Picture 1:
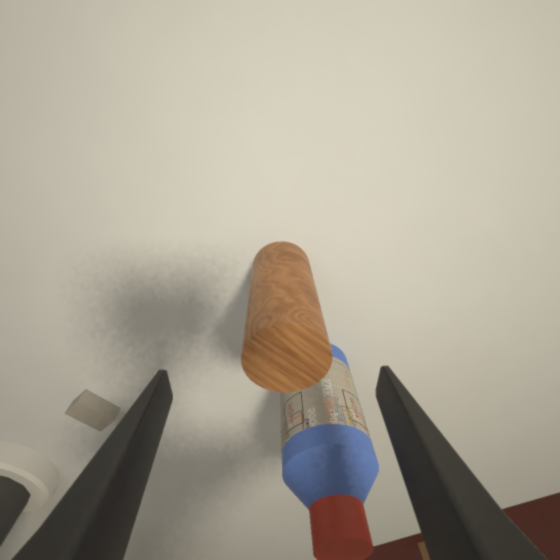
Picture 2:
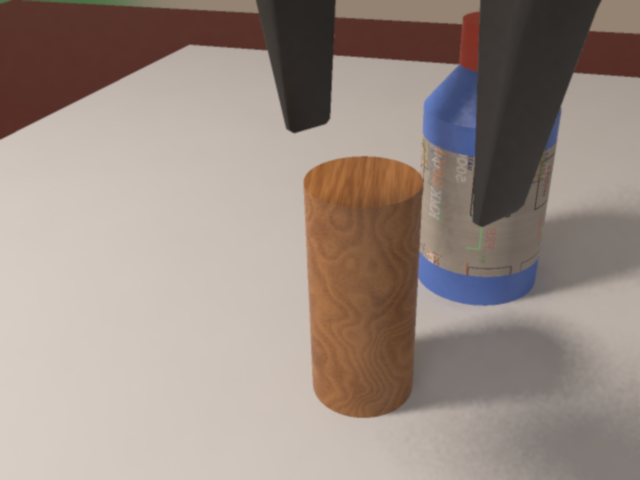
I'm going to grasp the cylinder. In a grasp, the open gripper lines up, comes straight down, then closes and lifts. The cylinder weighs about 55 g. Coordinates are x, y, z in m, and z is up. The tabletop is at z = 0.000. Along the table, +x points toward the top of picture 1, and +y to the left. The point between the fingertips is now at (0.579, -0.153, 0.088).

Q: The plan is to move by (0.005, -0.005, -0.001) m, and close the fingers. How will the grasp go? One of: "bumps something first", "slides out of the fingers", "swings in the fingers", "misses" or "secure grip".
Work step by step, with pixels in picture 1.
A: Open fingertips: (180, 371) and (390, 367)
Their height above the table: 0.087 m
Way in: clear.
Between the pads: nothing. They close 0.003 m short of it.
Answer: misses

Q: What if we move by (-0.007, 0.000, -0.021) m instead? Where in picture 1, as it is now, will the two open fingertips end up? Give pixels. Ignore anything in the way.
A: (185, 358) and (362, 355)

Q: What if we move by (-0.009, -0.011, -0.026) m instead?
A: (212, 353) and (380, 351)

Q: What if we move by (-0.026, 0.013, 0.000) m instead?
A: (150, 424) and (339, 420)

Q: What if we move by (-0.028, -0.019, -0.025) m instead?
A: (229, 381) and (389, 378)
